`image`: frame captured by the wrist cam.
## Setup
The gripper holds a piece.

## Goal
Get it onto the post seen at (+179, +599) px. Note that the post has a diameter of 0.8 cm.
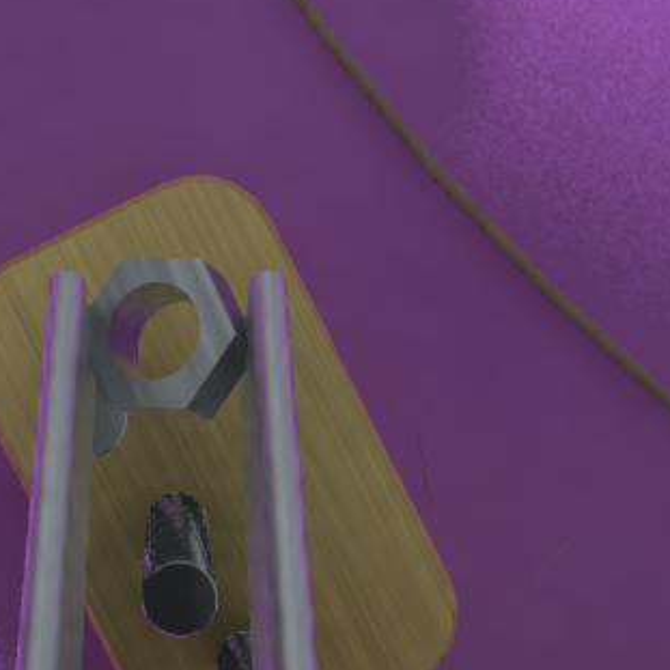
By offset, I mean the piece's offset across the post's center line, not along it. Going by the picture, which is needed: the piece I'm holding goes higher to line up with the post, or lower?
lower

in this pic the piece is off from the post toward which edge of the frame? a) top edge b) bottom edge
a

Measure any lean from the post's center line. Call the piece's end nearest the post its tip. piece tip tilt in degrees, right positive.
21

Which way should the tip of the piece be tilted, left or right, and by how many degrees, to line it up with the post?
Left, 21 degrees

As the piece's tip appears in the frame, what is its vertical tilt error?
Tip tilted down
